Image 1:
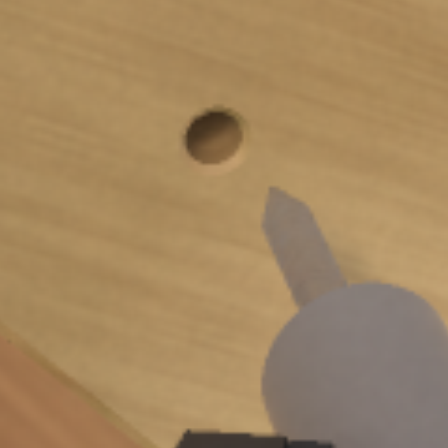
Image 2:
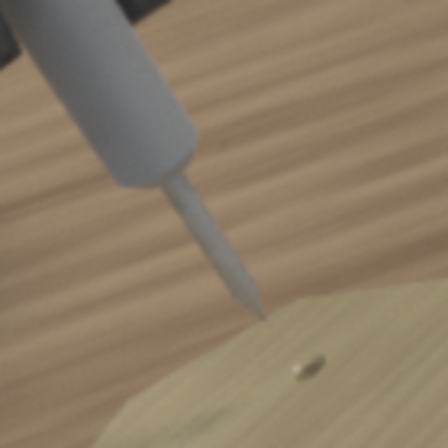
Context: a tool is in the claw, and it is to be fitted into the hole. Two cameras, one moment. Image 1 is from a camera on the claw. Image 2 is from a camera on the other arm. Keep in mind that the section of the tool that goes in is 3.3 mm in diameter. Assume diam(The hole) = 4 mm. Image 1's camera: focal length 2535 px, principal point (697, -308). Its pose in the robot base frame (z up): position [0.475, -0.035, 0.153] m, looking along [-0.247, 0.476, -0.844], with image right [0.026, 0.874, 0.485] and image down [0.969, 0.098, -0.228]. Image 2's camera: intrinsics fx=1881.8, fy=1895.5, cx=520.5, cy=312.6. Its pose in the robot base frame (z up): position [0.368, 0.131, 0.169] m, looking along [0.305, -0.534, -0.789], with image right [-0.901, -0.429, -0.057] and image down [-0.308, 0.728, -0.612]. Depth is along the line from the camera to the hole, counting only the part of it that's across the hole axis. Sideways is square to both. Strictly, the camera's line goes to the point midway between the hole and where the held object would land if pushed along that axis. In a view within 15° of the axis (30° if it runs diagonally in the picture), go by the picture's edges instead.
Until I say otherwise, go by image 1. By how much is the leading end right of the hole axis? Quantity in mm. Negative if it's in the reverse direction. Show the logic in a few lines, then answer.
Leading end at (272, 189), hole at (215, 141)
Gap along the axis ≈ 9.5 mm
Pushed straight in, it lands at (248, 133)
Its miss has a component of 34.4 px right
Scale that way ≈ 14.8 px/mm
Offset = 34.4 / 14.8 = 2.3 mm
Answer: 2.3

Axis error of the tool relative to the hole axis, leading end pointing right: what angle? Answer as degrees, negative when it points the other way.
-1

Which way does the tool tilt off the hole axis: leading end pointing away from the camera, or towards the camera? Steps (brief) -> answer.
If it were straight, the tool would be seen about 26° from end-on
It's seen about 28° from end-on
Its back end leans 28 - 26 = 2° away from the camera, so its leading end points towards the camera
Answer: Towards

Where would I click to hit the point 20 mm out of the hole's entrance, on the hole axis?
(263, 267)

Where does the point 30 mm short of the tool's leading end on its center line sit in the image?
(380, 418)

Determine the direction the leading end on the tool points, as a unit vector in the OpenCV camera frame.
[-0.35, -0.25, 0.90]

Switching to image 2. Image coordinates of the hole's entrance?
(307, 368)

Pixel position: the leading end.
(264, 320)

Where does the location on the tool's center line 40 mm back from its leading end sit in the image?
(83, 45)

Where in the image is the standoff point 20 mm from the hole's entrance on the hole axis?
(229, 239)

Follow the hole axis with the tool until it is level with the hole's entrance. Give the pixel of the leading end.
(301, 380)
